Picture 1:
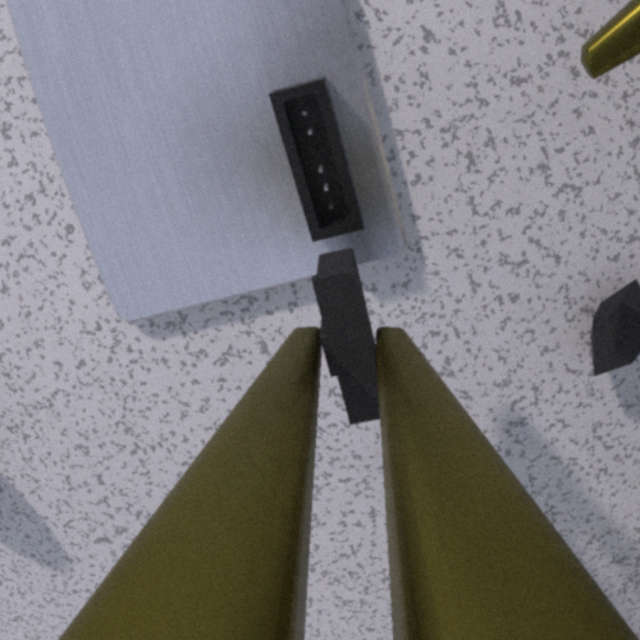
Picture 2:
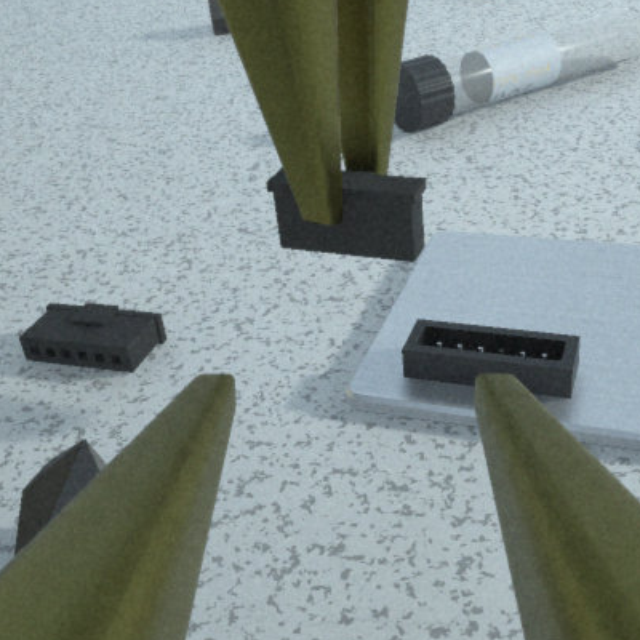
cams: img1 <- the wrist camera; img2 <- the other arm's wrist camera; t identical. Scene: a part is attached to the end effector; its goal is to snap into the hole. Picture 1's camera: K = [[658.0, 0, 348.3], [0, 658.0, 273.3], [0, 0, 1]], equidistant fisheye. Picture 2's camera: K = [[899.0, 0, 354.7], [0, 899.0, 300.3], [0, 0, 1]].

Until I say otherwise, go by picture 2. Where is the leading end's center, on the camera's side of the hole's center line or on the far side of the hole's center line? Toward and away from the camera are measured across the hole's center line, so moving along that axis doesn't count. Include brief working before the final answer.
Picture 2: leading end at (351, 247), hole at (490, 342)
Picture 1: leading end at (351, 317), hole at (317, 162)
Let g be the gap along the axis, d the offset away from picture 2's camera, and s the offset to the right in picture 2
s ≈ -26.2 mm
In picture 2 it looks 18.7 mm out along the axis: 0.83 g + 0.56 d + 0.05 s = 18.7
In picture 1 it looks 13.0 mm across the axis (right is positive): -0.71 d - 0.71 s = 13.0
Solving: g = 18.8 mm, d = 7.9 mm
Answer: Far side

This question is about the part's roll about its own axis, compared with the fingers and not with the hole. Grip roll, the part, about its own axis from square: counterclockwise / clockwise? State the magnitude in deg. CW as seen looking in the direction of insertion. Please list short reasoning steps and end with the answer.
Across its leading end, its midline runs from (286, 241) to (420, 254)
Square in the fingers, that would run from (294, 234) to (413, 262)
So it's rolled about 13° counterclockwise
Answer: Counterclockwise, 13°

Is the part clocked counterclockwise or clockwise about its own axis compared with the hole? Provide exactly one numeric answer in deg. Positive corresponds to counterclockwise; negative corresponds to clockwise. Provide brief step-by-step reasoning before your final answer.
Across its leading end, its midline runs from (286, 241) to (420, 254)
Matched to the hole, that would run from (285, 242) to (421, 253)
So it's rolled about 2° clockwise
Answer: -2

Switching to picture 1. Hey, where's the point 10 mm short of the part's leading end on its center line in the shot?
(351, 341)

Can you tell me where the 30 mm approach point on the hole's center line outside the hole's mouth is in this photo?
(308, 201)

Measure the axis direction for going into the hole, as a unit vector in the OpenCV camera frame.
[0.00, -0.37, 0.93]

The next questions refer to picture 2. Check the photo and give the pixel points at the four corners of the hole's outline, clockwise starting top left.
(425, 325), (566, 341), (561, 361), (416, 344)

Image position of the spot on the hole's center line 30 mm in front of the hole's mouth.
(489, 204)

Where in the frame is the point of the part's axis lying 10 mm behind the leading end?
(347, 201)

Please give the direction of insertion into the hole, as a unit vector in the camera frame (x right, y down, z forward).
[0.09, 0.85, 0.51]

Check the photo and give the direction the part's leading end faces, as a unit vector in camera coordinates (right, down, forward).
[0.09, 0.85, 0.51]

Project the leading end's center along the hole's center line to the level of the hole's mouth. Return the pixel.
(359, 328)

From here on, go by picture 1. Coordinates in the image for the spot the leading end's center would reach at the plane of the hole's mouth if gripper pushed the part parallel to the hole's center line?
(351, 280)

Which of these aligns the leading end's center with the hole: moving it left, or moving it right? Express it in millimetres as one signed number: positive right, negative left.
-9.1

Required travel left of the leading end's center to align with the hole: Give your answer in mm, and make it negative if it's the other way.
9.1

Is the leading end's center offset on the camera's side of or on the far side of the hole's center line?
Far side

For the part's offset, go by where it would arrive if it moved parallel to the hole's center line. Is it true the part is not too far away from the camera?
No
